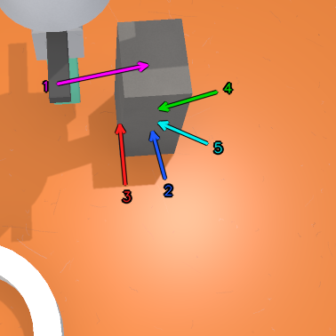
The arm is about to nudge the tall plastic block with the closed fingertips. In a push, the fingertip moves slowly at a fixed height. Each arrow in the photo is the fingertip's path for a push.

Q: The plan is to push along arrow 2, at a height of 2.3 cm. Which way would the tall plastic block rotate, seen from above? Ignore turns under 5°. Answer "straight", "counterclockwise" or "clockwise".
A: straight
